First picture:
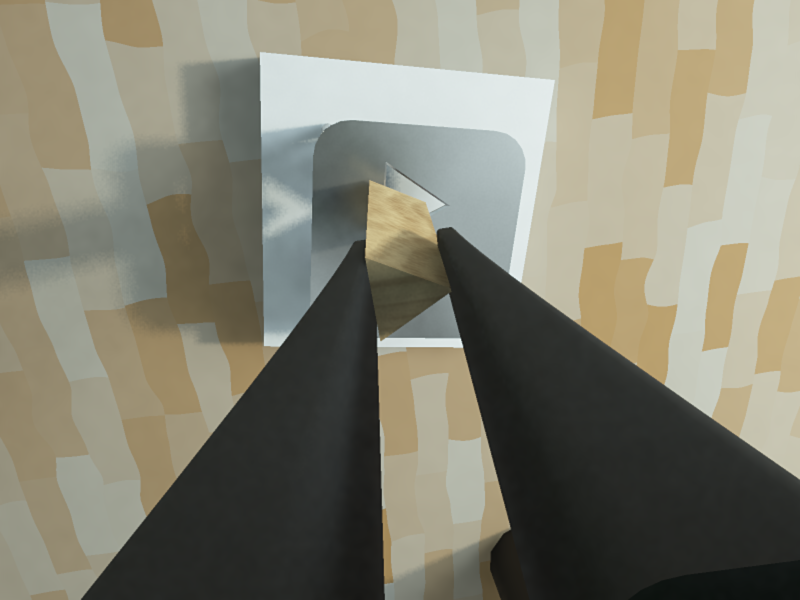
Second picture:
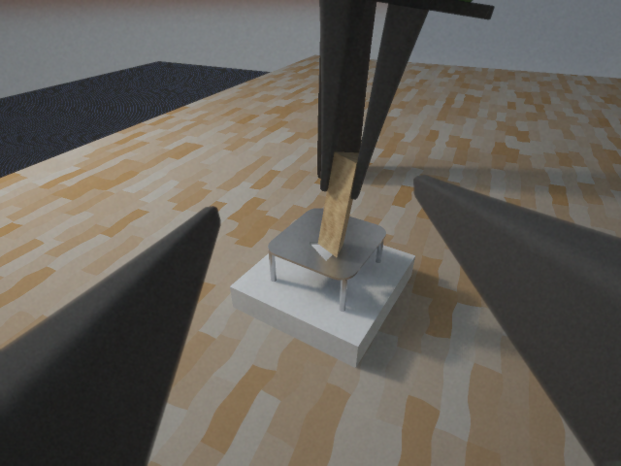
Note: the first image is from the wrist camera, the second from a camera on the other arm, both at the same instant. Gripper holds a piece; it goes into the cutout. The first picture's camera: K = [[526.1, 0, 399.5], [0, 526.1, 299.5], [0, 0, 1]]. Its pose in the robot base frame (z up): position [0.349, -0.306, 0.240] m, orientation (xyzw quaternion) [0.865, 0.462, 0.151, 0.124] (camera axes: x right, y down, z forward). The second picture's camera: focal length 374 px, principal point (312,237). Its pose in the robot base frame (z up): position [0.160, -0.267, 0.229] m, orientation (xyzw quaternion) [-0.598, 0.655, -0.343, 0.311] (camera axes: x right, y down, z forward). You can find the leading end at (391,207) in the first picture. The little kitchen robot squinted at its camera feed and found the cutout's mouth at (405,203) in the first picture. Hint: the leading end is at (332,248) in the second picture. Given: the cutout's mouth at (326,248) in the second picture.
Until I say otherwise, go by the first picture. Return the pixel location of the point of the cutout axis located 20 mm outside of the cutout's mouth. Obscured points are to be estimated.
(415,214)

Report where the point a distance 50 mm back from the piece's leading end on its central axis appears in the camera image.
(396,256)

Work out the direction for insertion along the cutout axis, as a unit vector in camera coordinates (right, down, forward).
[-0.15, -0.35, 0.92]

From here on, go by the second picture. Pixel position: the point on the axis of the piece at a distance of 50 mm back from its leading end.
(344,191)

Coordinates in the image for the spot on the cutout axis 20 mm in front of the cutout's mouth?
(326,227)

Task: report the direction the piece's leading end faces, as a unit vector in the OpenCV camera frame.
[-0.13, 0.82, 0.55]

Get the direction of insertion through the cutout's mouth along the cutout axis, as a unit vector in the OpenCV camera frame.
[0.00, 0.82, 0.57]

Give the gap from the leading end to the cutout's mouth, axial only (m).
0.0015 m

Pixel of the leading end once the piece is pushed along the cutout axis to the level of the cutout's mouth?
(332,249)

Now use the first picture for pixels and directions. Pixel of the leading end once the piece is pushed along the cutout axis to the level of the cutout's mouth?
(391,206)

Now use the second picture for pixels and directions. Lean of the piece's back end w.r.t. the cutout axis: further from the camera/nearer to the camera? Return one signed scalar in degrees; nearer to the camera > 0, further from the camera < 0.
-1

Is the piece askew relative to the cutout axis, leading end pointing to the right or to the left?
left

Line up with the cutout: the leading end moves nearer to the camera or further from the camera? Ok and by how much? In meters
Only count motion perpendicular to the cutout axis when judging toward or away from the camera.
further, 0.0013 m

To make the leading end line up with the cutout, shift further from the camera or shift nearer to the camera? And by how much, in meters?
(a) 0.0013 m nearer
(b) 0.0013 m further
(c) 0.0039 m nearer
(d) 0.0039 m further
b

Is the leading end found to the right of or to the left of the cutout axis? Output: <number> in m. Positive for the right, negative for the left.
+0.0052

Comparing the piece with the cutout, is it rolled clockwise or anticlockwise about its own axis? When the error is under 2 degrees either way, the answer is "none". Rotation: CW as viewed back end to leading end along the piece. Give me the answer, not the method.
anticlockwise

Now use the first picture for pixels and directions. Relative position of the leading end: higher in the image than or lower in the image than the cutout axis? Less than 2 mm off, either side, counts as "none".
none

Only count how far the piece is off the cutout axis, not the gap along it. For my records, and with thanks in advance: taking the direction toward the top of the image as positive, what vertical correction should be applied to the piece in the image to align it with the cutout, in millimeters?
+0.9 mm
